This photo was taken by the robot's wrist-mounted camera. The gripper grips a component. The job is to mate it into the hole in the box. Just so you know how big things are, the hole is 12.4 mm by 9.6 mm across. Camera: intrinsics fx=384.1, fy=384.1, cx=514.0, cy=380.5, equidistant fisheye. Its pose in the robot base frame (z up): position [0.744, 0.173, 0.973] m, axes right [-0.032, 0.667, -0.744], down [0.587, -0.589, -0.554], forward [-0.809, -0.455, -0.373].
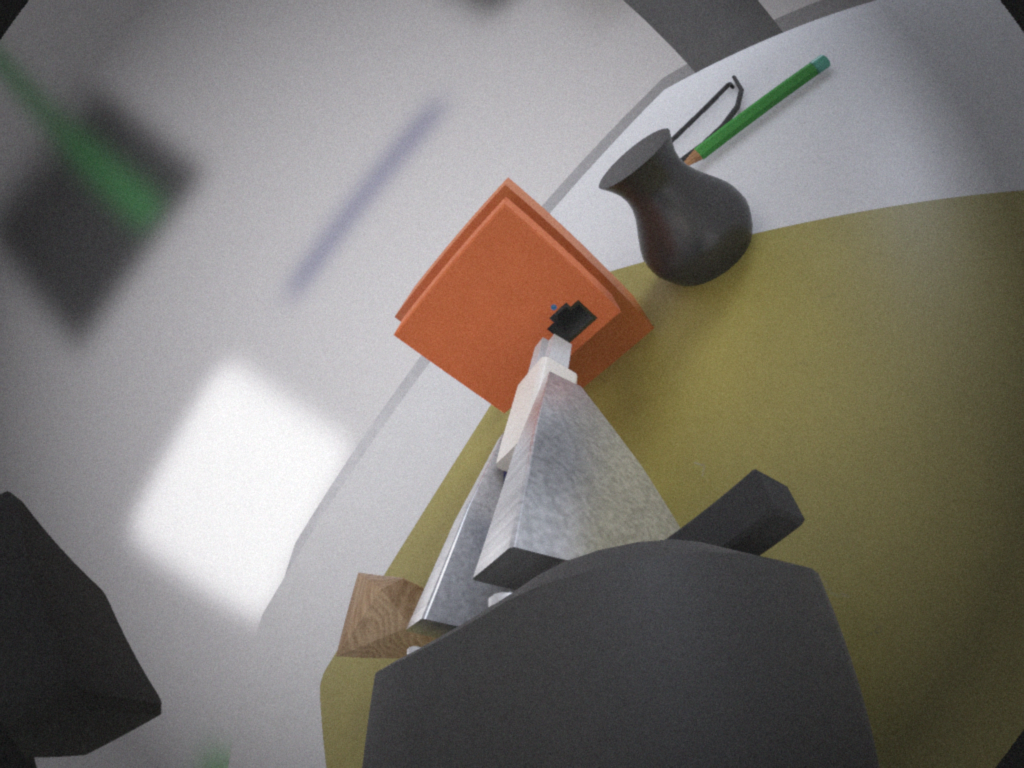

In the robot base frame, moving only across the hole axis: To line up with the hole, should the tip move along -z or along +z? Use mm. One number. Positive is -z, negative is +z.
0.5
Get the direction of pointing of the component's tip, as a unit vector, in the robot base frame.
[-0.98, 0.20, -0.05]
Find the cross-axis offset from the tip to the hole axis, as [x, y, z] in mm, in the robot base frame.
[-0.3, 9.2, -0.5]
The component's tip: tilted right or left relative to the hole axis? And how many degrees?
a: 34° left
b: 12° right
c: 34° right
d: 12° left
b
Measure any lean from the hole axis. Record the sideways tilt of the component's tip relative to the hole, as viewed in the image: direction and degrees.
Right, 12°
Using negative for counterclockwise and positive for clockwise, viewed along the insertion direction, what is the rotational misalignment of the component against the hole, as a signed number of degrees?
-12°
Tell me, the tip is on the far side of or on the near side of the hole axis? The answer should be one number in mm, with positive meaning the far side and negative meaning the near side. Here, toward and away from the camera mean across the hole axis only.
4.8
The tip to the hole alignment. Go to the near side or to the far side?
near side
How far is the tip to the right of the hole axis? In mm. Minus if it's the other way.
-7.8
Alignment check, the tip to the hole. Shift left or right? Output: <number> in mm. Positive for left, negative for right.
-7.8
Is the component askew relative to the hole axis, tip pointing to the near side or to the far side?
near side
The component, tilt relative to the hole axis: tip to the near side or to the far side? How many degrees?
5° to the near side
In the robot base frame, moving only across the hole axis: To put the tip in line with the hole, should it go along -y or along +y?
+y
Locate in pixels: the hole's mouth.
(572, 323)
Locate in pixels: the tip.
(553, 350)
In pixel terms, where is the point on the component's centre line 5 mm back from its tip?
(551, 359)
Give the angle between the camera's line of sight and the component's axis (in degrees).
38
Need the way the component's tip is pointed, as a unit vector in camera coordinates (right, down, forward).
[0.20, -0.66, 0.72]
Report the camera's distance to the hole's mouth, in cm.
12.9 cm
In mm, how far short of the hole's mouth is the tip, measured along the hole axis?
6.8 mm
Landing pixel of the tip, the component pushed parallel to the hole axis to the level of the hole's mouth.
(551, 340)
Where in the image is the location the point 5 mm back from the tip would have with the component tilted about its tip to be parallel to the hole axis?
(554, 358)
